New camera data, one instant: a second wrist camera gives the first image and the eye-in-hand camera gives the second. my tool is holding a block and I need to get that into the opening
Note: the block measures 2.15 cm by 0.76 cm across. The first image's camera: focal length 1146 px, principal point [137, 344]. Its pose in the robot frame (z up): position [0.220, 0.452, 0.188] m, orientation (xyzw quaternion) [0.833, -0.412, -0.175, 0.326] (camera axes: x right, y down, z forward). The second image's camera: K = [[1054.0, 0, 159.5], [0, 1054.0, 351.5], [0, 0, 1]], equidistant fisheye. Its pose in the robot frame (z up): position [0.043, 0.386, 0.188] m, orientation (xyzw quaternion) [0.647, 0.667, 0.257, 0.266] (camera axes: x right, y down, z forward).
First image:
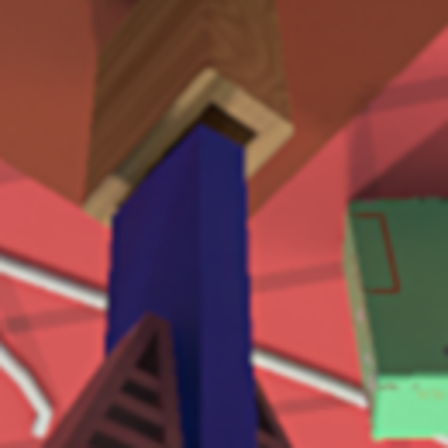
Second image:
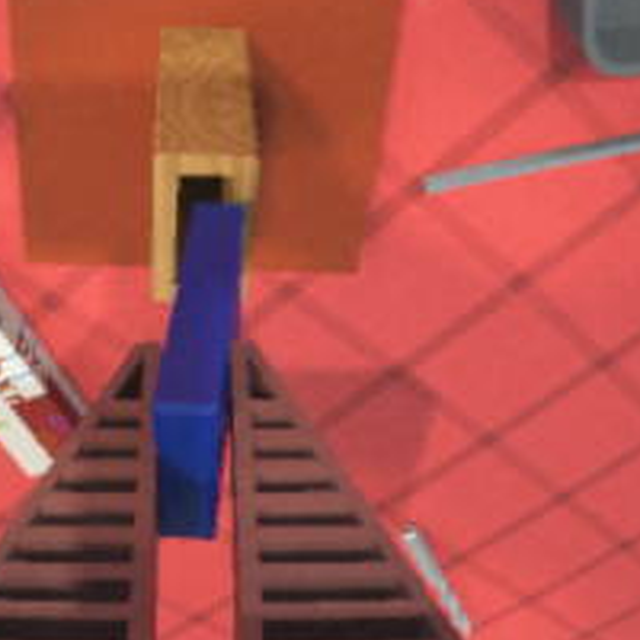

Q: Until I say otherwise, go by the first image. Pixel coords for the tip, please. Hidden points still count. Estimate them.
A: [176, 178]

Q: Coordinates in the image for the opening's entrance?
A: [184, 170]

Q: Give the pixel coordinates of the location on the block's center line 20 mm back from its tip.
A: [174, 290]

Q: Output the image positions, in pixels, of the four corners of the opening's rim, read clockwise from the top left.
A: [211, 99], [260, 133], [161, 235], [113, 206]

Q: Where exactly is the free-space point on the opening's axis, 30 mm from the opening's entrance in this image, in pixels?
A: [186, 308]

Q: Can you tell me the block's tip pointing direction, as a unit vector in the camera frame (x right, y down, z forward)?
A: [0.03, -0.81, 0.59]

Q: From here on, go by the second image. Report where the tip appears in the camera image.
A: [219, 261]

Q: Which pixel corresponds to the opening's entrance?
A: [202, 232]

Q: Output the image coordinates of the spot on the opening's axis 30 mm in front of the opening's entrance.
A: [204, 360]

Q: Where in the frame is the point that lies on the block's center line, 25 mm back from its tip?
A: [205, 349]

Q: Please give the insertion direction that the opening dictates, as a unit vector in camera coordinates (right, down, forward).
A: [0.02, -0.69, 0.73]

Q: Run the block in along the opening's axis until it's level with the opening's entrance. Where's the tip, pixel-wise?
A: [218, 239]

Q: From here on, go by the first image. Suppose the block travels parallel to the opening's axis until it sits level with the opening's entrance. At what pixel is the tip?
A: [176, 155]

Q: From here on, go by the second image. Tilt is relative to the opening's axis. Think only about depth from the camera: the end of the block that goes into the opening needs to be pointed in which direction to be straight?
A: Toward the camera

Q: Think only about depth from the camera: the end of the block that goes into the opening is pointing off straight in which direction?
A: Away from the camera

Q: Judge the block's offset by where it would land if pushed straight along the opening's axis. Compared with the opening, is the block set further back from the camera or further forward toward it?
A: Further back

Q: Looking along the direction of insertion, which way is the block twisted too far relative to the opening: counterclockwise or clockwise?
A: counterclockwise

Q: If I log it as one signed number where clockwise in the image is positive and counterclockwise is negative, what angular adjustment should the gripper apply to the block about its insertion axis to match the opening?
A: 3°

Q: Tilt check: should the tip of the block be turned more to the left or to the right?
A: left

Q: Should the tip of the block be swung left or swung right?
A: It should be swung left.

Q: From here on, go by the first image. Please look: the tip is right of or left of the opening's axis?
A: Left

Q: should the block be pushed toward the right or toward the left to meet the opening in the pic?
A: toward the right

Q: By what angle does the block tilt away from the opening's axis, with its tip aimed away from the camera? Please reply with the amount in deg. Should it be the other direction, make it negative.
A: -10
